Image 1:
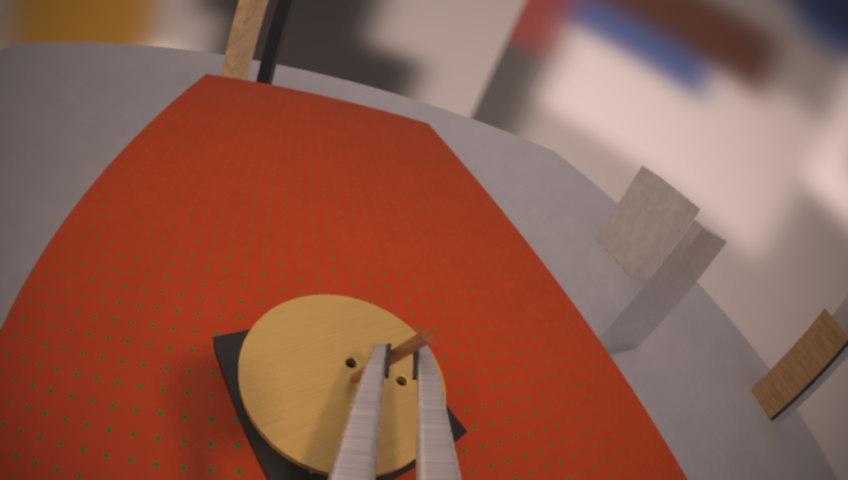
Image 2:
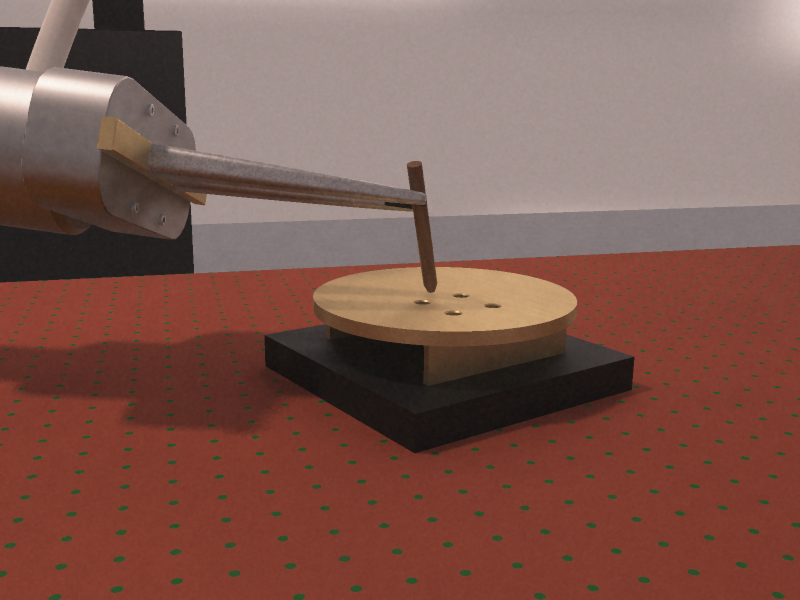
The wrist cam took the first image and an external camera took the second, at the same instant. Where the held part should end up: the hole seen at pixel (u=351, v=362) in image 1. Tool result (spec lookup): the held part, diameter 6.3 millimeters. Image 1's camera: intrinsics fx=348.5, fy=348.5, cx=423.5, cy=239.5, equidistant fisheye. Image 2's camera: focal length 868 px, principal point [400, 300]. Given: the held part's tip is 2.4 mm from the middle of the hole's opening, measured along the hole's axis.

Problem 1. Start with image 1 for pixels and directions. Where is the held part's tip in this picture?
[352, 380]
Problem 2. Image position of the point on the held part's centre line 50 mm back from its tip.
[410, 346]
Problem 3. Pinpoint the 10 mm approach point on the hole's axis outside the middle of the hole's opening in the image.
[355, 352]
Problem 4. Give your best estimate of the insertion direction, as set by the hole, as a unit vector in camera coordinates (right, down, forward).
[-0.37, 0.78, 0.51]
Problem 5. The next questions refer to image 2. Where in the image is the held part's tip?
[431, 290]
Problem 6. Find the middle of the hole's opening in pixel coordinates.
[460, 295]
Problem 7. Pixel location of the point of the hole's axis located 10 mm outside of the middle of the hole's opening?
[461, 273]
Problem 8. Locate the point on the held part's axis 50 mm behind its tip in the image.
[417, 189]
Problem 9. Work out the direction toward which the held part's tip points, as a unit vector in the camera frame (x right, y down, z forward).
[0.13, 0.84, 0.53]
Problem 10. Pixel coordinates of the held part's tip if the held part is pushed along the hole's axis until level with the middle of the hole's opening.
[431, 295]
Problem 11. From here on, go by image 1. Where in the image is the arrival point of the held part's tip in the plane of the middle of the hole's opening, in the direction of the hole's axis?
[351, 382]
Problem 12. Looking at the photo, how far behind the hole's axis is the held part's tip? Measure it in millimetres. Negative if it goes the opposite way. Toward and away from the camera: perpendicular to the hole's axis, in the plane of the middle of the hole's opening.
-12.6
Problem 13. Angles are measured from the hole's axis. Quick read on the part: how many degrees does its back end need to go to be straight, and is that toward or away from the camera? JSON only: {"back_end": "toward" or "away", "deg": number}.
{"back_end": "away", "deg": 4}
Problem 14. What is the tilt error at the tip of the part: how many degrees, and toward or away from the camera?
4° away from the camera
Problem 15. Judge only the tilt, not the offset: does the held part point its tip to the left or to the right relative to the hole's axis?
Left
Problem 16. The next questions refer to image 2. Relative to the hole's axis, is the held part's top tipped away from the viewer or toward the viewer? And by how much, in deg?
Toward, 19 degrees
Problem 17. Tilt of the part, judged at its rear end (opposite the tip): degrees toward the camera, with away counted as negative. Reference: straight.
19°
